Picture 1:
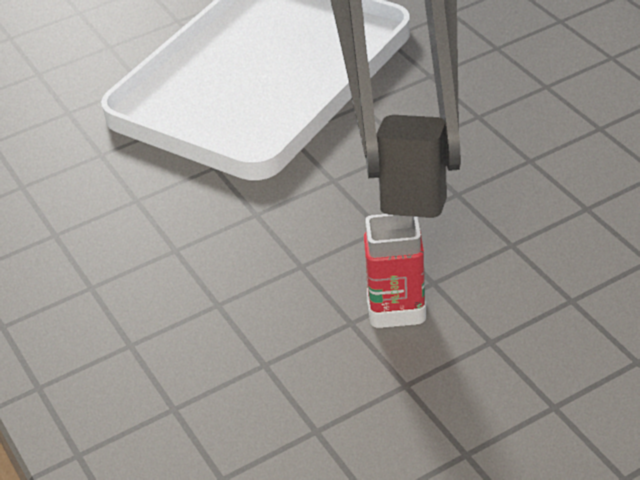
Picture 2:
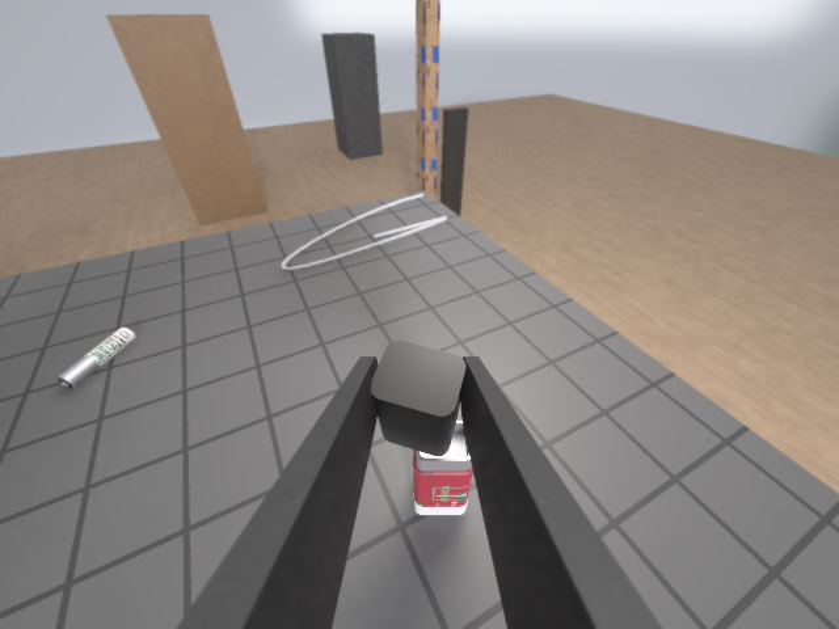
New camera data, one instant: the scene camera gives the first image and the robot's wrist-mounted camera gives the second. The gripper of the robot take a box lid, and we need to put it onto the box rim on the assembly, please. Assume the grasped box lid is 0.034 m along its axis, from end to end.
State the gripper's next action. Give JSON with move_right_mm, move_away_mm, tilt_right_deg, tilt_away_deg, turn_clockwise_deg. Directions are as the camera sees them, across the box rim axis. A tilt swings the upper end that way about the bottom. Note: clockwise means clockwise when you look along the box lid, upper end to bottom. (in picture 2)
{"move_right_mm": 8.6, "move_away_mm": 0.4, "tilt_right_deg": 0, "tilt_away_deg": 10, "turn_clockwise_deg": -17}
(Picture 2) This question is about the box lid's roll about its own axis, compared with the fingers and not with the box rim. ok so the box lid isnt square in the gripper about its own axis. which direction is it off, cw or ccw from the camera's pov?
cw
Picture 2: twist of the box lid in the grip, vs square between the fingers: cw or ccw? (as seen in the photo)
cw
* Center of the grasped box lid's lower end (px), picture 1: [413, 203]
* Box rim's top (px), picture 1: [392, 227]
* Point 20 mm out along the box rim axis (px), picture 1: [391, 189]
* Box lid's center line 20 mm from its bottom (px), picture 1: [412, 159]
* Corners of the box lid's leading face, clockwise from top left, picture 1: [388, 189], [448, 193], [439, 219], [378, 214]
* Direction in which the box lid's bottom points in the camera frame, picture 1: [0.07, 0.84, 0.53]
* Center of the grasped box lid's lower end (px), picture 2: [420, 422]
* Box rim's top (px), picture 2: [443, 439]
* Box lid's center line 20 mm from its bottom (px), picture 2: [419, 397]
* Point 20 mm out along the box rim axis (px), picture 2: [445, 408]
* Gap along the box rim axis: 11.5 mm
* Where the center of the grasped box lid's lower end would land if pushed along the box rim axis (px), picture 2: [420, 439]
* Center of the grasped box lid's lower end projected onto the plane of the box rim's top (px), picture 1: [414, 225]
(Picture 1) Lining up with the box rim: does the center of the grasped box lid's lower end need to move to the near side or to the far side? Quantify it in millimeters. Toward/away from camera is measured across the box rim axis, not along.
0.5 mm to the near side
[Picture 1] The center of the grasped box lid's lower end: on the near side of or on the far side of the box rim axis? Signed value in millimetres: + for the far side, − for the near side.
+0.5
